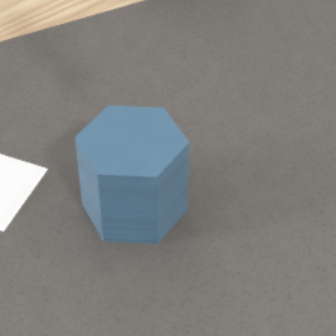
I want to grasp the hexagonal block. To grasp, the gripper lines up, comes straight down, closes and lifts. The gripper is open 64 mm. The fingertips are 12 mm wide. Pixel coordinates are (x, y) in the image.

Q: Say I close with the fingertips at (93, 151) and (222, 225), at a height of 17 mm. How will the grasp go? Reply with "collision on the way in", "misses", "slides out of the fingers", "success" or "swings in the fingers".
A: success
